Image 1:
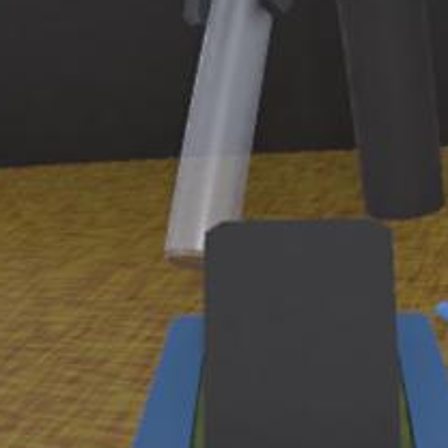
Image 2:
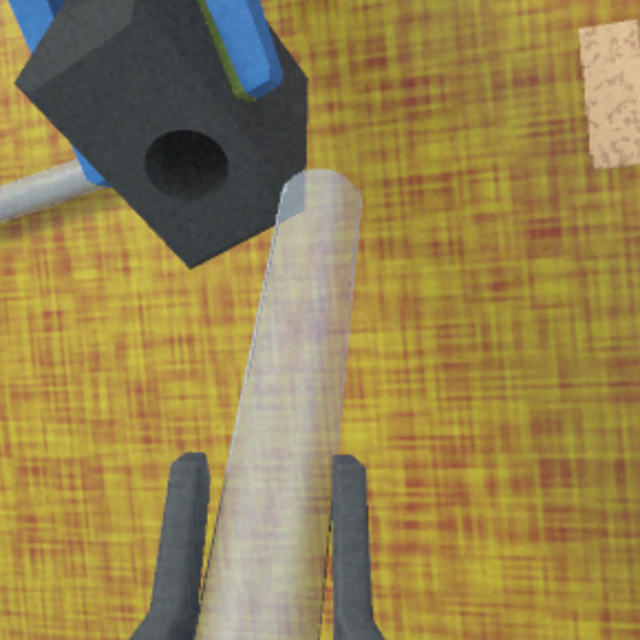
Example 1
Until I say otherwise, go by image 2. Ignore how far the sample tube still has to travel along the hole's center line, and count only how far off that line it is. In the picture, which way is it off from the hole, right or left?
right
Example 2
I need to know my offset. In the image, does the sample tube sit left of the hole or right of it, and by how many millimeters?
Right of it, 22.1 mm
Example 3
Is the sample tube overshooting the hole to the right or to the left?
right
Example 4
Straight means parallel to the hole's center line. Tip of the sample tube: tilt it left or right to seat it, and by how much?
Left by 5°
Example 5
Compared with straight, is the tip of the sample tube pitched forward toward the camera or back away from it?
The tip is pitched forward toward the camera.
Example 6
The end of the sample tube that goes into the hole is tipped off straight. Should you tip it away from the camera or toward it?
away
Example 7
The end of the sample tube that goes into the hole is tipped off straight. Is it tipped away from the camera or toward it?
toward
